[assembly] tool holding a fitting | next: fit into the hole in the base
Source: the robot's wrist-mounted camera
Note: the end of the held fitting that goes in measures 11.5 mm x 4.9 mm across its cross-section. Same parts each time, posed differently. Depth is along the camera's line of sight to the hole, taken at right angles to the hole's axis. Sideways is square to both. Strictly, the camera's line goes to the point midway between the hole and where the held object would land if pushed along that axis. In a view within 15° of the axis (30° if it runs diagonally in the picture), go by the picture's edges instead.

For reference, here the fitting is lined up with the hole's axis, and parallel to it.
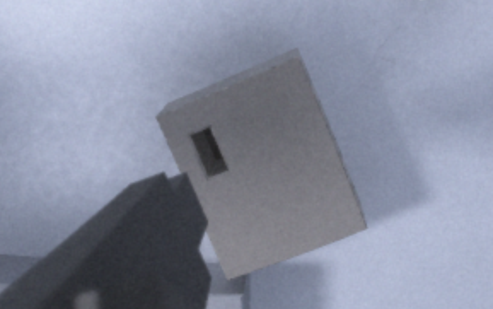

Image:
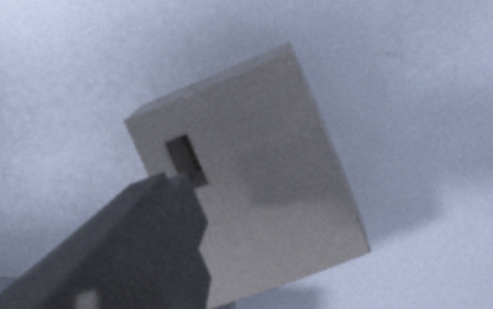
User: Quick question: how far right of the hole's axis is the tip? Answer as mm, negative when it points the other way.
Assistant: 3.6
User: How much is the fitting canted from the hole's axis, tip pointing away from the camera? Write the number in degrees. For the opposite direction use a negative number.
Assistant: 0
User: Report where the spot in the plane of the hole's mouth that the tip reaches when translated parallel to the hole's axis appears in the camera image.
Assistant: (194, 183)

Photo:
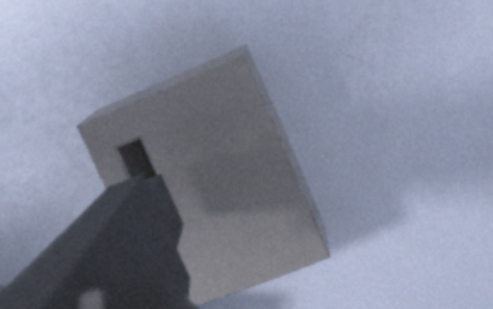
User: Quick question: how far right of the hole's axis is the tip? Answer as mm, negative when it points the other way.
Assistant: 7.4
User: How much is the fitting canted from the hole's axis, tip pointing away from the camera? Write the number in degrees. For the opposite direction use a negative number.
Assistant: 1
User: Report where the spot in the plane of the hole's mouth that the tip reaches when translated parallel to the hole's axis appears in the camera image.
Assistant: (167, 190)

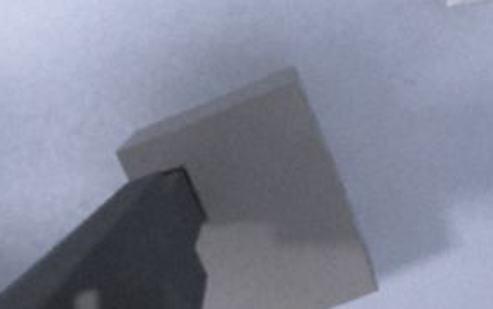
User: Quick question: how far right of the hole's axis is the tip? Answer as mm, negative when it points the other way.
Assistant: 0.0
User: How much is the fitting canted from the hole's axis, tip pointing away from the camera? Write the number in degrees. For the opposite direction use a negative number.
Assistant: 0
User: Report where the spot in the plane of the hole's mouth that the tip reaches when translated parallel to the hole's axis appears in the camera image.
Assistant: (182, 198)
